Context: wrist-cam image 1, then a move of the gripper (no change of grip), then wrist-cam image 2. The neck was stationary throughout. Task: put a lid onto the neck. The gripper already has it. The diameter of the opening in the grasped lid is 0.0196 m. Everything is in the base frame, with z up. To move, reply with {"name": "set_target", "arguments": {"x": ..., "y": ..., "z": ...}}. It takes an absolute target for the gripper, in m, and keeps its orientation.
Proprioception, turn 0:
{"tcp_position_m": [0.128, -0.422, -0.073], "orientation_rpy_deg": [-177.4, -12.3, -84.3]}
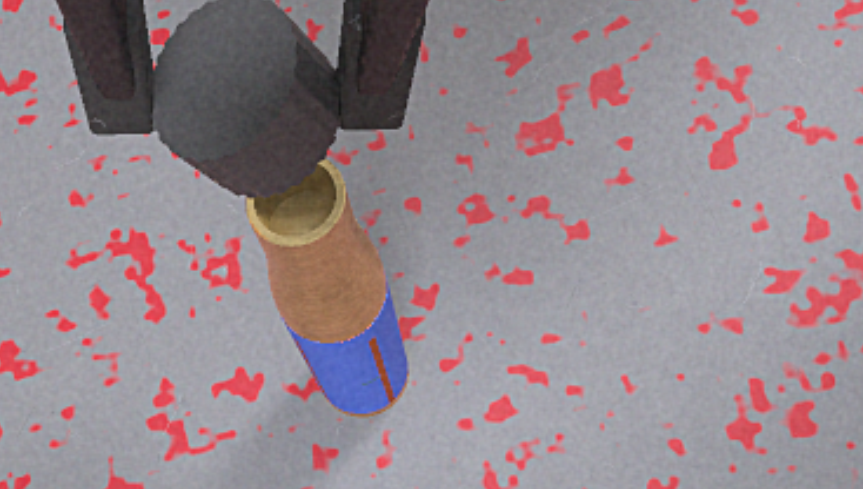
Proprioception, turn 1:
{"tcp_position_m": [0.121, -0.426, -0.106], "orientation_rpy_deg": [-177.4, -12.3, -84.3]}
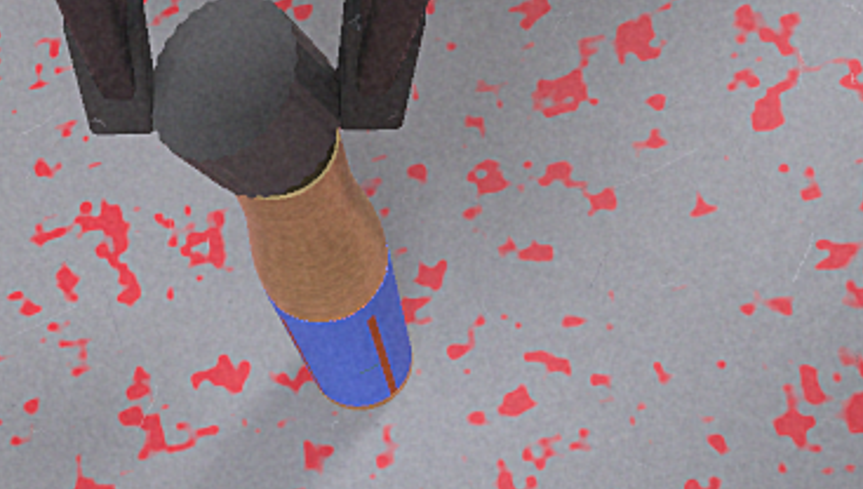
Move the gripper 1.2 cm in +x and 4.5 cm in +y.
{"name": "set_target", "arguments": {"x": 0.133, "y": -0.381, "z": -0.106}}
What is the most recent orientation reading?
[-177.4, -12.3, -84.3]
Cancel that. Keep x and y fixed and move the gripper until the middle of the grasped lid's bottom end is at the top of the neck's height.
{"name": "set_target", "arguments": {"x": 0.121, "y": -0.426, "z": -0.112}}
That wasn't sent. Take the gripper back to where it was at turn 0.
{"name": "set_target", "arguments": {"x": 0.128, "y": -0.422, "z": -0.073}}
